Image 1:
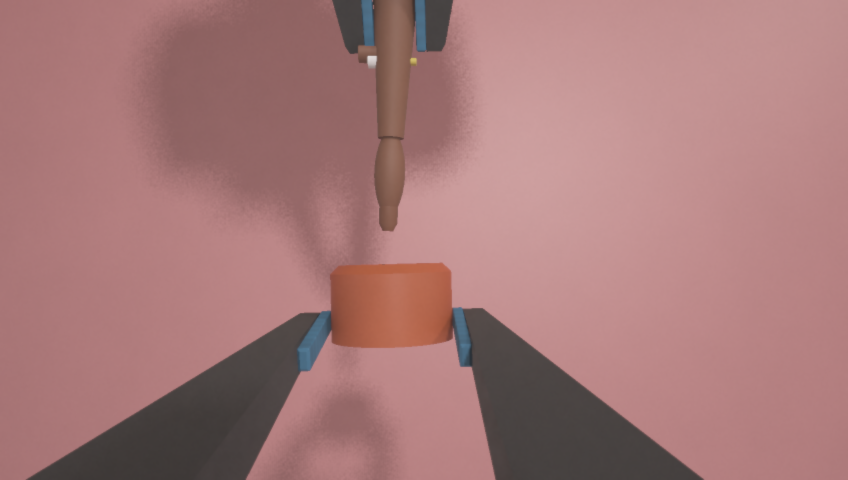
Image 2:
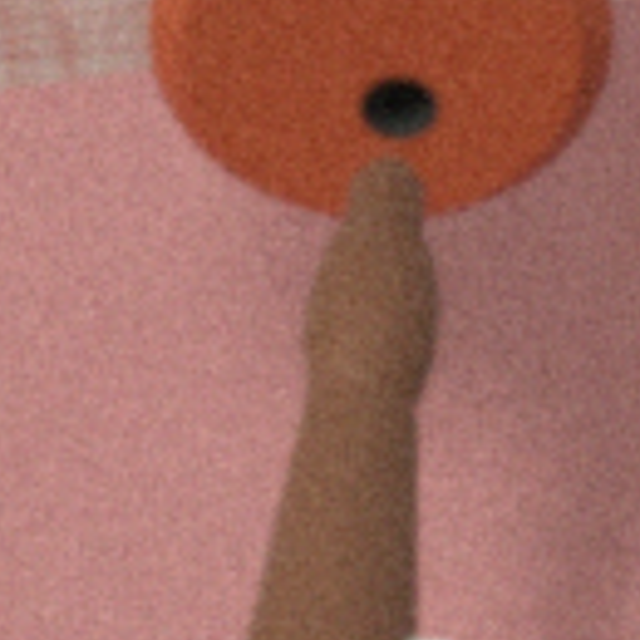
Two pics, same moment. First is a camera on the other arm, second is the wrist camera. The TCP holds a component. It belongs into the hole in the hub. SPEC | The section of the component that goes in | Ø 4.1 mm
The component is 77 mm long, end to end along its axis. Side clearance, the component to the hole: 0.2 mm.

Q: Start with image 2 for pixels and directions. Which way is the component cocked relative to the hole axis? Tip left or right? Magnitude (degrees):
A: right, 3°

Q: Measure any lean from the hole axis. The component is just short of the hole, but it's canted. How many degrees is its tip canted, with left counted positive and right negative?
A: -3°

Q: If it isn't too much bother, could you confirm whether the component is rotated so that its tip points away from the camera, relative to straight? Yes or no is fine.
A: Yes

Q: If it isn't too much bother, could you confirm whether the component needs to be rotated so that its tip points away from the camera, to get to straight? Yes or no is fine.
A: No
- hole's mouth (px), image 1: (387, 264)
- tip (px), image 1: (387, 231)
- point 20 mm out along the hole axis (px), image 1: (385, 173)
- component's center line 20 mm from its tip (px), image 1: (390, 139)
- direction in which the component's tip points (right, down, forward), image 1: [-0.03, 1.00, 0.00]
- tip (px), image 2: (390, 172)
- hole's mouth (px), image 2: (399, 108)
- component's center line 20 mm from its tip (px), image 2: (360, 418)
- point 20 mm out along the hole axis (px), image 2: (395, 348)
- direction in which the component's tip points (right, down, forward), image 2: [0.07, -0.64, 0.76]
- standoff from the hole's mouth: 7.2 mm
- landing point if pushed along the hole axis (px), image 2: (392, 91)
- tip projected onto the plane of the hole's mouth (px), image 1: (388, 264)

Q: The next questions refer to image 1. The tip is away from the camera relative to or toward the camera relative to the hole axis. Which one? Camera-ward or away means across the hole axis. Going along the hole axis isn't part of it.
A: toward
